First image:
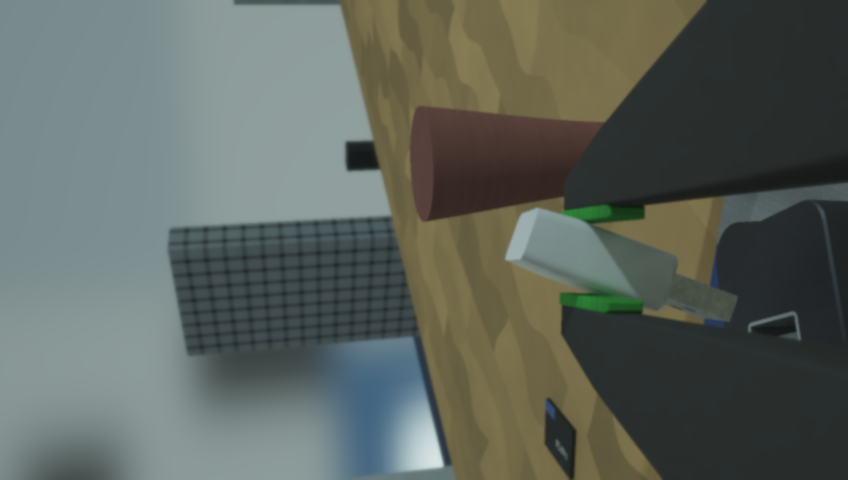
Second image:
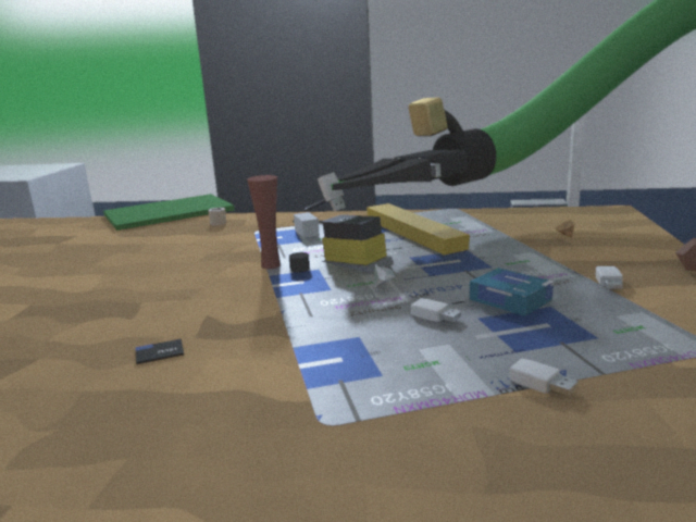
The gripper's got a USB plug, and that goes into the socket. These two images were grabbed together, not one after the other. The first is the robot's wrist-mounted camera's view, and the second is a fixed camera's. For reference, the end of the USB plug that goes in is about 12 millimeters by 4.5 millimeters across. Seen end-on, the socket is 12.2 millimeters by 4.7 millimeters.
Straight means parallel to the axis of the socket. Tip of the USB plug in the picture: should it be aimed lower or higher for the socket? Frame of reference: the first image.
higher
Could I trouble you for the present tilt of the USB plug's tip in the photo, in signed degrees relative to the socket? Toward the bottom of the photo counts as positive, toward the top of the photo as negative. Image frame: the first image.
+19.0°
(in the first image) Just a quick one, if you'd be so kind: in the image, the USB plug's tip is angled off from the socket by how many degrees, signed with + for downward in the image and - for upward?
+19.0°
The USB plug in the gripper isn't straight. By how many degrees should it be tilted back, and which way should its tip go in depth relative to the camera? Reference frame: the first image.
5.2°, tip away from the camera
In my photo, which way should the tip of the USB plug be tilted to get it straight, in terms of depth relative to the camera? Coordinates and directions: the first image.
Away from the camera
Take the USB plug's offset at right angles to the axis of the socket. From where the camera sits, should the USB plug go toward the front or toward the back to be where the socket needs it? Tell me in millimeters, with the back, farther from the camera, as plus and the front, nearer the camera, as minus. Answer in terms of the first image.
-1 mm
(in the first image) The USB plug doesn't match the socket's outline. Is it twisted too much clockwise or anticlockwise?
clockwise
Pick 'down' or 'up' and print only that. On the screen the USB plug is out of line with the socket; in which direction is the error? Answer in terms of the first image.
up
